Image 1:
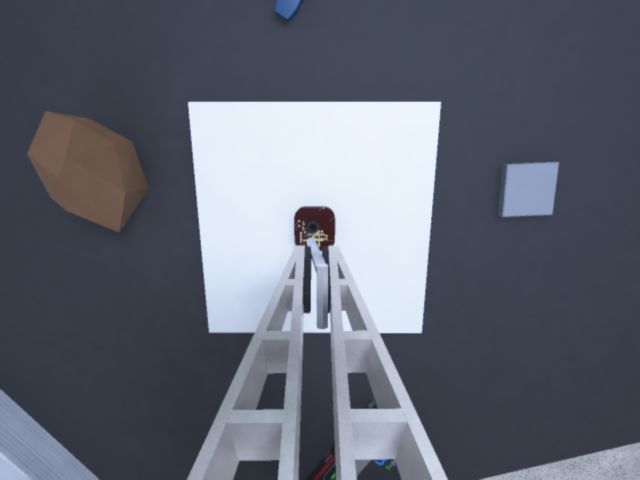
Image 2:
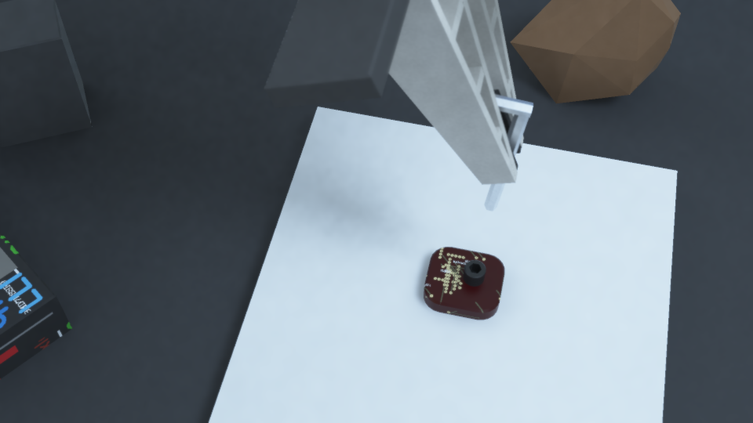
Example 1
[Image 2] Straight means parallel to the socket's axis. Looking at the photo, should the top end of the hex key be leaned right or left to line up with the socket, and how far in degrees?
Left, 4°
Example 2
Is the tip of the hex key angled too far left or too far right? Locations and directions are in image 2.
Too far left
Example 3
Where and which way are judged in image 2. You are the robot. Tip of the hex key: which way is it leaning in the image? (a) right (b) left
b
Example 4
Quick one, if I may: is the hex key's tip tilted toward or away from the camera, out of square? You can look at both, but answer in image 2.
Away
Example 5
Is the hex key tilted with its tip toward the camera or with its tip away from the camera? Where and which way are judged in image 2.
It's tilted 6° with its tip away from the camera.
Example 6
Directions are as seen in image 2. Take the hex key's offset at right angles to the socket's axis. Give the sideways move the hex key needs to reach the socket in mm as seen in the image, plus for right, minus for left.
-1.2 mm
